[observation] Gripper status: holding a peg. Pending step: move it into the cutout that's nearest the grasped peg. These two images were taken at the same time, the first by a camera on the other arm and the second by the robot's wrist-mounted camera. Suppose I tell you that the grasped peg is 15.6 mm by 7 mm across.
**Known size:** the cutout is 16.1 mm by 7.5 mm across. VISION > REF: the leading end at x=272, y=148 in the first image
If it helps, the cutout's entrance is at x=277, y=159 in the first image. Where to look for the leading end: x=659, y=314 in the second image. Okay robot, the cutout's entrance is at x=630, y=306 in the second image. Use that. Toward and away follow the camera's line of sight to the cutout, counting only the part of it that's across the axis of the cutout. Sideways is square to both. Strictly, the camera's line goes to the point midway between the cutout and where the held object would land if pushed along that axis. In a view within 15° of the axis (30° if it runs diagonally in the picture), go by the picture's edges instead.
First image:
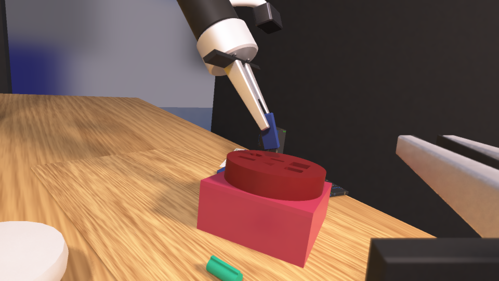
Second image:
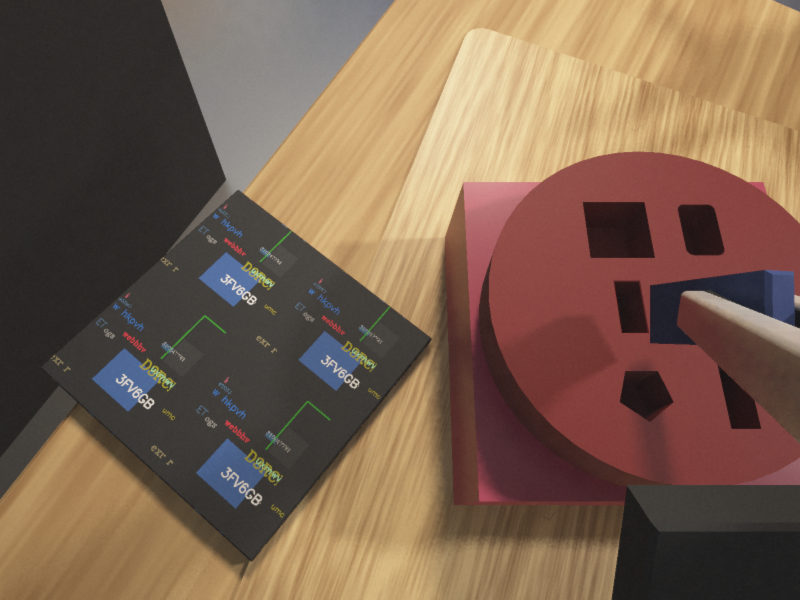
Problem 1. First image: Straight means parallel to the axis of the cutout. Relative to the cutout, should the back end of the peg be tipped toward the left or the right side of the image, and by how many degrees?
Toward the right side, 20 degrees
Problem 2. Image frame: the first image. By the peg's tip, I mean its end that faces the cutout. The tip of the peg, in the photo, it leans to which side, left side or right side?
right
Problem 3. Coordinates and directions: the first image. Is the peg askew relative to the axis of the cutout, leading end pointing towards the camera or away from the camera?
Away
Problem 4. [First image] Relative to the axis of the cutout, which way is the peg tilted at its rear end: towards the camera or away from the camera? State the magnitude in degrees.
Towards, 5 degrees
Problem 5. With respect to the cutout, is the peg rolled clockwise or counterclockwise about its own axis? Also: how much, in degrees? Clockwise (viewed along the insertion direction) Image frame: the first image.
0 degrees
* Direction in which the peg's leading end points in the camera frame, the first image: [0.21, 0.96, 0.19]
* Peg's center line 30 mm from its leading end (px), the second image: x=748, y=310
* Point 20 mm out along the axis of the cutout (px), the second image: x=660, y=278
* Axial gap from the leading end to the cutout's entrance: 12 mm
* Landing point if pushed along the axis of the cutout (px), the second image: x=642, y=328
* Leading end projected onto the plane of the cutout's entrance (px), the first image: x=270, y=158
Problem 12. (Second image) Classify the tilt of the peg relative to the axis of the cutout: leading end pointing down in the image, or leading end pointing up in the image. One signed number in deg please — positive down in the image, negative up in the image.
-21
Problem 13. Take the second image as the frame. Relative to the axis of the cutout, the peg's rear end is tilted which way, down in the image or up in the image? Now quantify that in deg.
Down, 21 degrees
